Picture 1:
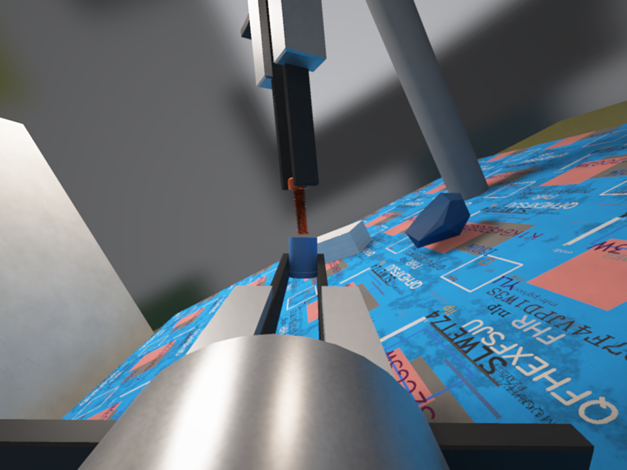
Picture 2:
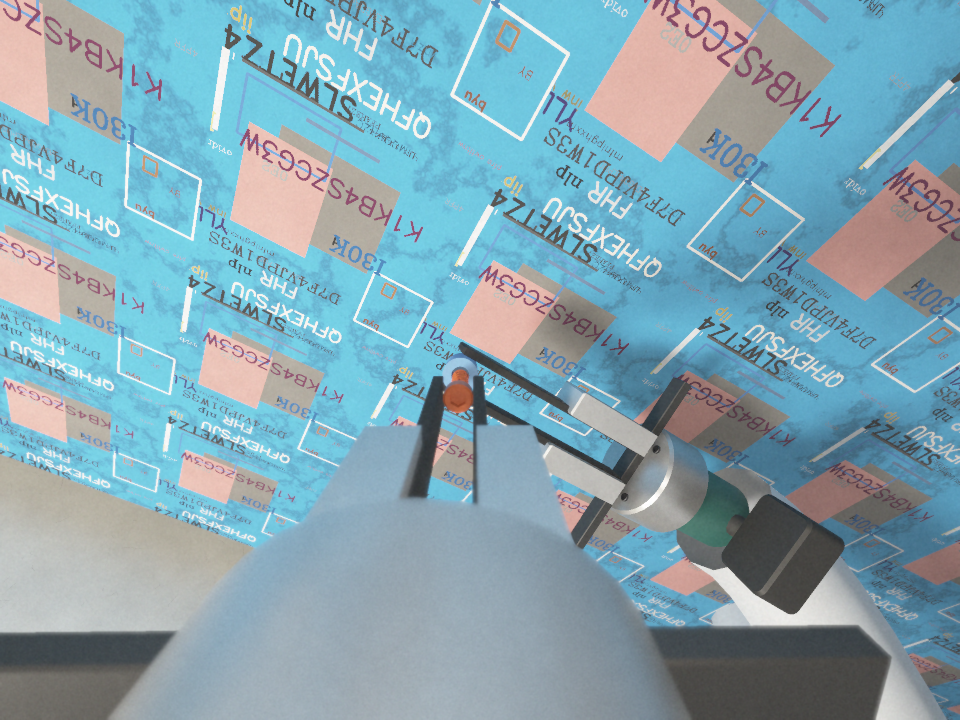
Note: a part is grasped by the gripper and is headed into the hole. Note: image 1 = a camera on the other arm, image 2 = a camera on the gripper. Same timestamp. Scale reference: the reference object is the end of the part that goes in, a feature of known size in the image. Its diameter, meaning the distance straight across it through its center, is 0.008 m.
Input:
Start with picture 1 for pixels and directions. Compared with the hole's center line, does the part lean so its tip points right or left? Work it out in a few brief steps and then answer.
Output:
Tip at (303, 234)
20 mm back along its center line: (300, 201)
If it were straight, that would be at (303, 201)
The difference has a component of 3.3 px left
At about 1.62 px/mm, that's 3.3 / 1.62 = 2.0 mm
Its rear end leans asin(2.0 / 20) = 6° that way, so its tip points right
Answer: right
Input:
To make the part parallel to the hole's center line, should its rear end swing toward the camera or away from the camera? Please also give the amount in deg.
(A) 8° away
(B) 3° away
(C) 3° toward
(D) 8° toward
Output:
B
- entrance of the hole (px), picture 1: (303, 237)
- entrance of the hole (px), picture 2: (460, 375)
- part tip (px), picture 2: (460, 376)
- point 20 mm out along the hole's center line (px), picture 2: (459, 382)
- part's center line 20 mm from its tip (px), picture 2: (459, 388)
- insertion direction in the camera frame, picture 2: [-0.02, -0.11, 0.99]
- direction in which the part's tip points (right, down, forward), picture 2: [-0.01, -0.23, 0.97]
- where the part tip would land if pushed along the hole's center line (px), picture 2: (460, 376)
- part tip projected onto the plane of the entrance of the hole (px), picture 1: (302, 237)
